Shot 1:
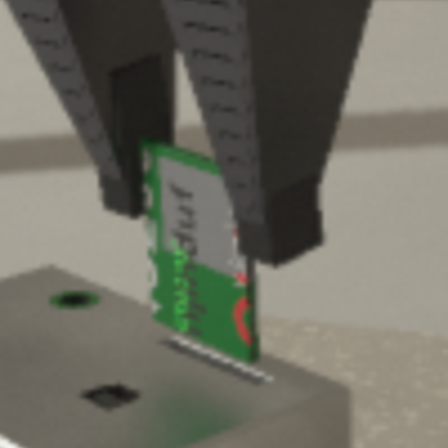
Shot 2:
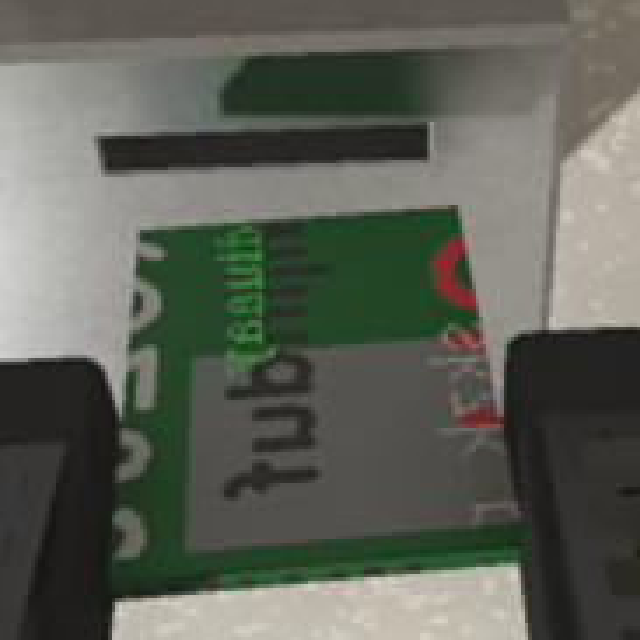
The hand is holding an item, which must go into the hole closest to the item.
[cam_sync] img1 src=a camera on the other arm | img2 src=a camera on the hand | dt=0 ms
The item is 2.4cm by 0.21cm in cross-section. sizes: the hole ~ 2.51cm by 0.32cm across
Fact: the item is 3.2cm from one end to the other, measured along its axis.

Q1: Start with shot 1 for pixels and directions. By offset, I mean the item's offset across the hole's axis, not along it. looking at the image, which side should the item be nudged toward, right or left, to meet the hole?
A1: right
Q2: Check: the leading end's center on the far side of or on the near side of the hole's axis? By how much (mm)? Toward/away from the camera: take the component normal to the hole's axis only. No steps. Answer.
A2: near side, 4.1 mm
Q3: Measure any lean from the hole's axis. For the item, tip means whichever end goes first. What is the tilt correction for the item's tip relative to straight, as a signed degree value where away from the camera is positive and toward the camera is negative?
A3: -4°
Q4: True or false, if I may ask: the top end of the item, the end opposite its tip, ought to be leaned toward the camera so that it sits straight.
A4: False
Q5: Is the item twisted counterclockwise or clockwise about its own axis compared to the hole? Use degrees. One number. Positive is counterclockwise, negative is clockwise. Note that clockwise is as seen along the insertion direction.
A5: +1
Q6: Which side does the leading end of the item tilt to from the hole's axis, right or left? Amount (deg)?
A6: right, 1 degree
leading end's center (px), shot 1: (204, 340)
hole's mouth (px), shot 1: (212, 359)
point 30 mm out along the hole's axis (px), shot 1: (207, 187)
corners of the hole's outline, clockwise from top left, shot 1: (157, 341), (172, 336), (271, 378), (256, 384)
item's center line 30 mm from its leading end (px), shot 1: (195, 166)
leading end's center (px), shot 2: (300, 226)
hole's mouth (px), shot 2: (267, 150)
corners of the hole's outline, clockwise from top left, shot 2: (99, 139), (429, 125), (429, 161), (106, 174)
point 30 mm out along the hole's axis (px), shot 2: (251, 426)
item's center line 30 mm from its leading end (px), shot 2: (317, 546)
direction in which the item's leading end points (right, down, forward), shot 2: [-0.10, -0.72, 0.69]
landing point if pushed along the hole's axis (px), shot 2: (301, 187)
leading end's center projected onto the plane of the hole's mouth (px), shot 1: (205, 369)
